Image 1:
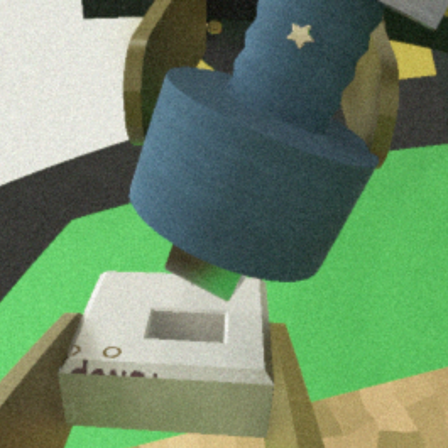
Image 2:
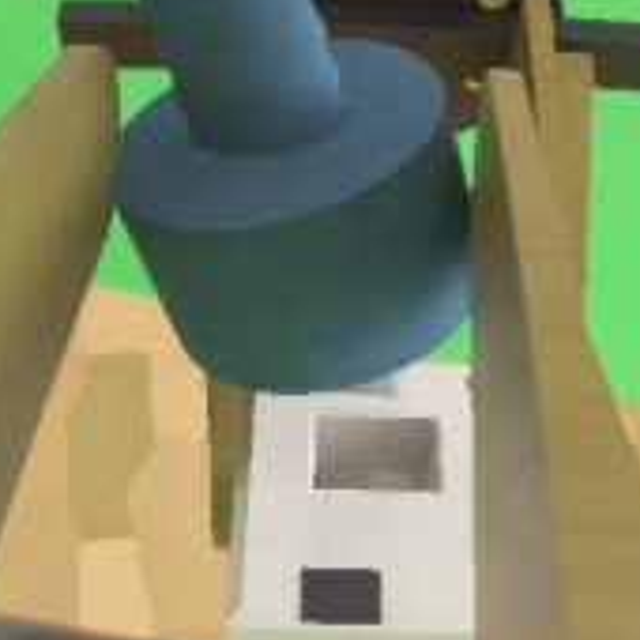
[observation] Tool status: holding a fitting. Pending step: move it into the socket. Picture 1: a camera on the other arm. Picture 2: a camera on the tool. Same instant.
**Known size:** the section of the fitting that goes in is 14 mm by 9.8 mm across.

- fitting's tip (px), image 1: [204, 275]
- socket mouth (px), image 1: [187, 323]
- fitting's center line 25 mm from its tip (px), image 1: [251, 164]
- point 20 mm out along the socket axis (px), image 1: [189, 237]
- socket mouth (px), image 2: [376, 450]
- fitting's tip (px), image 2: [355, 365]
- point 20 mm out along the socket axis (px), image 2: [387, 348]
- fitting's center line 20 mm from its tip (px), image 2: [310, 240]
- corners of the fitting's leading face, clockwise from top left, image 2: [318, 336], [416, 340], [394, 397], [293, 389]
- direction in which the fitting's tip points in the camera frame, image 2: [0.26, 0.73, 0.63]
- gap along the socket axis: 13.3 mm
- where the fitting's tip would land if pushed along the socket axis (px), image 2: [349, 431]
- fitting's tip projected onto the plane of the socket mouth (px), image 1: [202, 332]

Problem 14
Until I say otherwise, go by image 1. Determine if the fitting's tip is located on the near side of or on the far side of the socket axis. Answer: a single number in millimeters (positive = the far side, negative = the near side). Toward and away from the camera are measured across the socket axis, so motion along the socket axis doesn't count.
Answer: -3.1

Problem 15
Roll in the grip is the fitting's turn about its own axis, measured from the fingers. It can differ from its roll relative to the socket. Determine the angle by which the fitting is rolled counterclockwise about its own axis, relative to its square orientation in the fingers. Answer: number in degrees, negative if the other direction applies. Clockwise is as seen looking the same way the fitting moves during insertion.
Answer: -15

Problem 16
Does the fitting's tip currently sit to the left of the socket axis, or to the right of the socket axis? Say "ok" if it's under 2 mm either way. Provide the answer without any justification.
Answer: right

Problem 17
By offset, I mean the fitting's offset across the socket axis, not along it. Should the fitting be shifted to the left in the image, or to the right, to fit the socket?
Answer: It should be shifted to the left.

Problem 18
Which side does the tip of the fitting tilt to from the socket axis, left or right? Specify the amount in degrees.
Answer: 17° left

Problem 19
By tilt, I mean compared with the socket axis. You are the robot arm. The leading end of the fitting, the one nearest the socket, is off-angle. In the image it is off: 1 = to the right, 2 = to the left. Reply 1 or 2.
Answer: 2

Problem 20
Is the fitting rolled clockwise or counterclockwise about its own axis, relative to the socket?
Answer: clockwise

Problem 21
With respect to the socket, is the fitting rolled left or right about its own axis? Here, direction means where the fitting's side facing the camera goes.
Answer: left

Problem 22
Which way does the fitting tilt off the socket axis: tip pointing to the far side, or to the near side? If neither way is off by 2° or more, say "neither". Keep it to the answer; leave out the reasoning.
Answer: far side

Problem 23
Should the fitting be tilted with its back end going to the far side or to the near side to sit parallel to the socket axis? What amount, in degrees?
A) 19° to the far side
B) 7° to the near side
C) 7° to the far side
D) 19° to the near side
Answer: C
